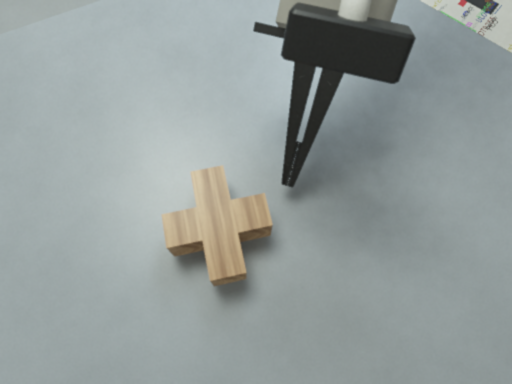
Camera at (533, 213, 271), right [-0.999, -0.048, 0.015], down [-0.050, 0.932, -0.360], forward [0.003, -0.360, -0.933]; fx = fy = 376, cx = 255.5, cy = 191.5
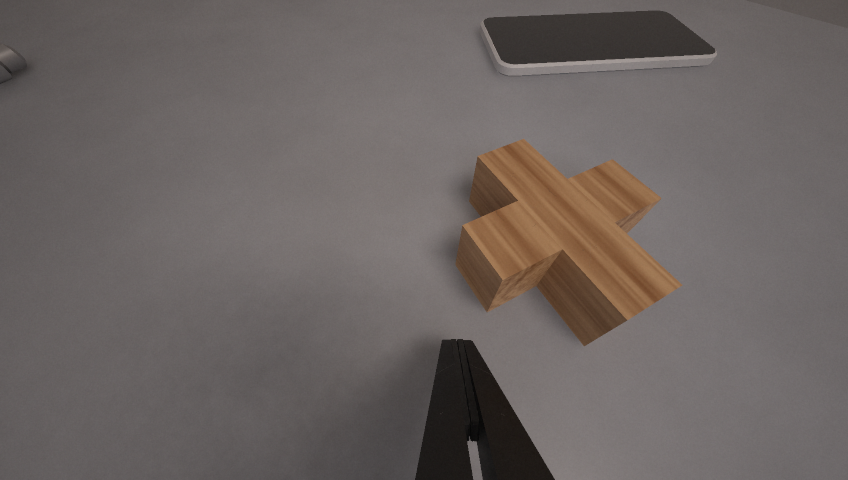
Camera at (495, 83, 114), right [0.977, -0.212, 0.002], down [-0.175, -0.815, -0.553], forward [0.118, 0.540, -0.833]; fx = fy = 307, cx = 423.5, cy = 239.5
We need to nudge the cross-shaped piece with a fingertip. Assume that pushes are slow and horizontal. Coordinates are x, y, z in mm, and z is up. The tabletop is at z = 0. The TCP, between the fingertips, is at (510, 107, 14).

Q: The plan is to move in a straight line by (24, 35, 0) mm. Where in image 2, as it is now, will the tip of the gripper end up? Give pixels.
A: (490, 241)

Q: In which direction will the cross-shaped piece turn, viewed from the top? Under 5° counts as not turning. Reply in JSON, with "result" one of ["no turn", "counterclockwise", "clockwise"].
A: {"result": "clockwise"}

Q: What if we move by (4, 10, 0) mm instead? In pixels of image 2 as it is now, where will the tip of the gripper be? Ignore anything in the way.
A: (458, 313)

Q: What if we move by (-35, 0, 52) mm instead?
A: (280, 305)
